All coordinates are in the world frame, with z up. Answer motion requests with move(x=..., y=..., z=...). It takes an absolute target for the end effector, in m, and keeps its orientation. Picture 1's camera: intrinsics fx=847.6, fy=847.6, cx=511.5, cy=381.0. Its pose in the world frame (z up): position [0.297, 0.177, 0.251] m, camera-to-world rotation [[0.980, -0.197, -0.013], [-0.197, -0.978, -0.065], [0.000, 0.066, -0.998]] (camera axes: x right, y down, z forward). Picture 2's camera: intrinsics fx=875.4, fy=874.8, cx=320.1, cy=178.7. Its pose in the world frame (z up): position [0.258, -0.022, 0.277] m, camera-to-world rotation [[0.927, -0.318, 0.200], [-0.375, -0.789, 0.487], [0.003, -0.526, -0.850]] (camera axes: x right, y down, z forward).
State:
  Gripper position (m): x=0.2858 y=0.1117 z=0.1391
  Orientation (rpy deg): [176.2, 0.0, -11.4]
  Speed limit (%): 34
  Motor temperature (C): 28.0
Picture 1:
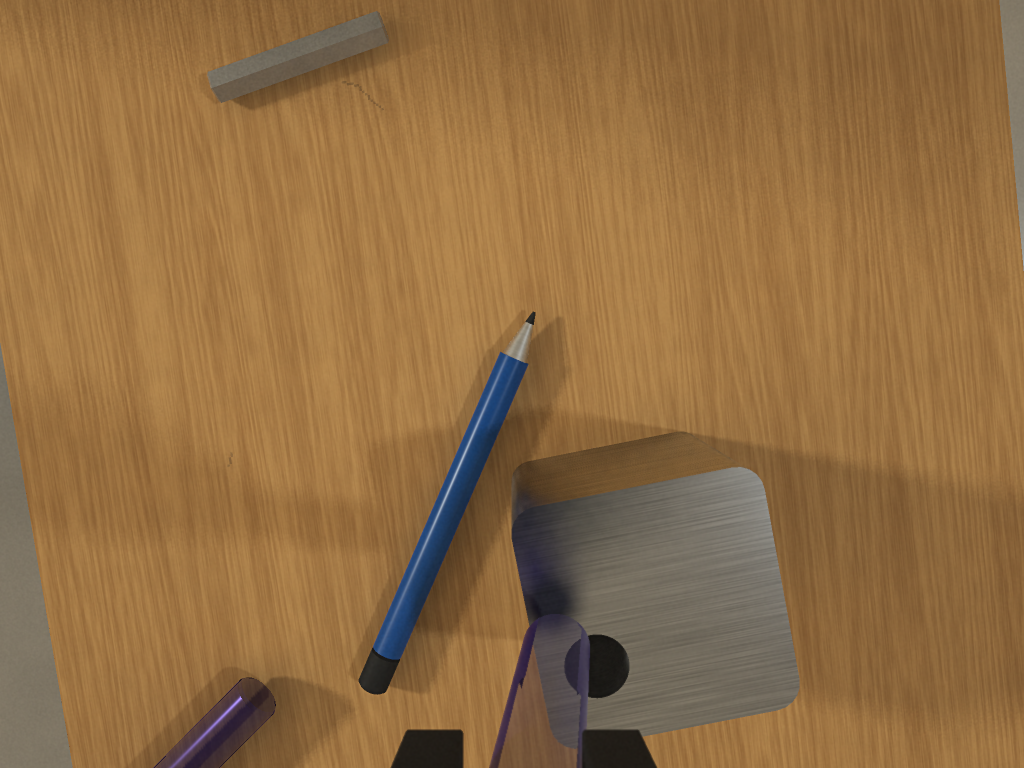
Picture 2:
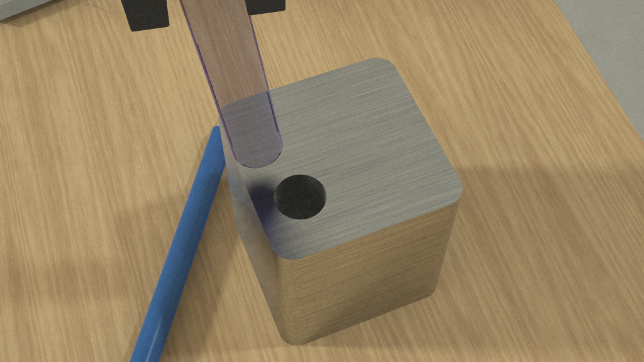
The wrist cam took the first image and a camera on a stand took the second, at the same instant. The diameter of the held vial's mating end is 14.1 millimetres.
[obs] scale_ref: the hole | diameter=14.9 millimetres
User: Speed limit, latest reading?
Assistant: 34%
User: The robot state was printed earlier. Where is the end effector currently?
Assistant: x=0.2858 y=0.1117 z=0.1391
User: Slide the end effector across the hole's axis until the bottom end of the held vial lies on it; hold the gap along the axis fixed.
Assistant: move(x=0.2935, y=0.1001, z=0.1391)
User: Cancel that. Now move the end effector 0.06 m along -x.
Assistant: move(x=0.2258, y=0.1117, z=0.1391)
